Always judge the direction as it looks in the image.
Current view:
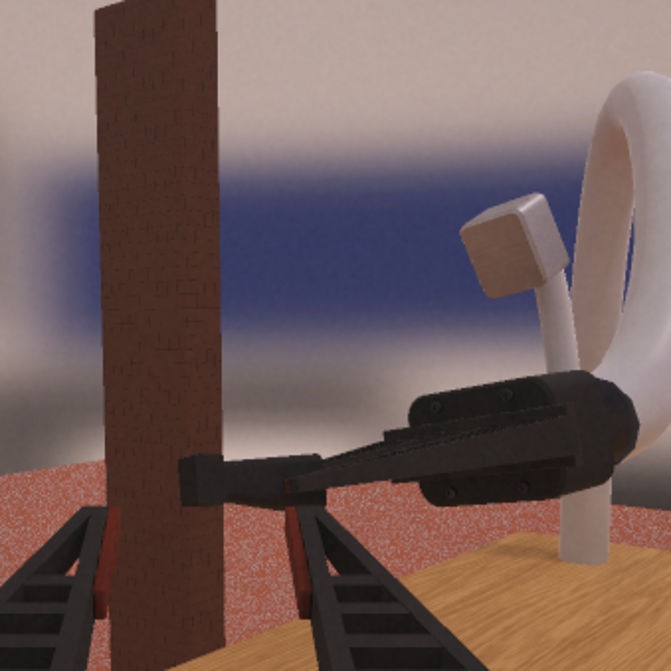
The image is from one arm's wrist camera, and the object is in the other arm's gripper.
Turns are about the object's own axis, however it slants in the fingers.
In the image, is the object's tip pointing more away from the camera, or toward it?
toward
